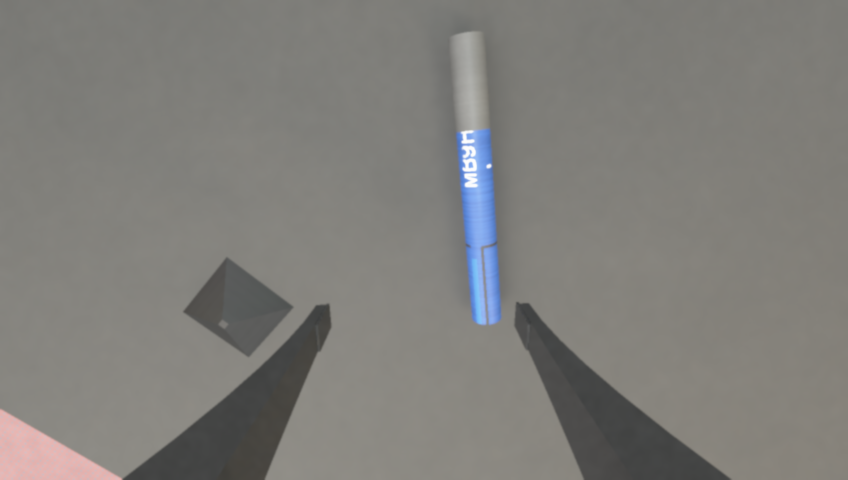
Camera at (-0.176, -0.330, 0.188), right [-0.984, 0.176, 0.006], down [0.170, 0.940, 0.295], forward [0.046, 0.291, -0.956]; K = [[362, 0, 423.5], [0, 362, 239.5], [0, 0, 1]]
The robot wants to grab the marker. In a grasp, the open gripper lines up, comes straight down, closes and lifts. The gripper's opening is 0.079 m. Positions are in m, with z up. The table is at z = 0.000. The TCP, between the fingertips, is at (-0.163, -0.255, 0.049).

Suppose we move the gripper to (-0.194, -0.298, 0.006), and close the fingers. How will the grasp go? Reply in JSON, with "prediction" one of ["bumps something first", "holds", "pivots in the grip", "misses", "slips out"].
{"prediction": "holds"}

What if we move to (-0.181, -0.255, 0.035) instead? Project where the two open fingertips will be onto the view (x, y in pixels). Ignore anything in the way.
(375, 294) and (546, 293)

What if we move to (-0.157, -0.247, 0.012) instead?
(341, 297) and (489, 296)

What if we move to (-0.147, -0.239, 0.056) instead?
(299, 363) and (485, 362)
